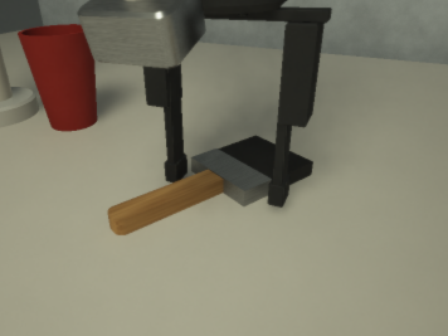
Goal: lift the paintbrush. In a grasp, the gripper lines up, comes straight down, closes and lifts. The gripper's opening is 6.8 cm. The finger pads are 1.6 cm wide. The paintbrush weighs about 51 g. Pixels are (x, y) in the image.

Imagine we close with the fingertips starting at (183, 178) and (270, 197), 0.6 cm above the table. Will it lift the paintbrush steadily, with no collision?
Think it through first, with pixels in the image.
Way in: clear.
The fingers overlap it by 0.7 cm from their tips.
Width at the pads: 5.5 cm
Once gripped, the pads press on it about 15° from head-on.
Weight: about 51 g
Center of mass: (226, 176), 1.5 cm horizontally from the middle of where it's gripped
The pads can hold that.
Answer: Yes
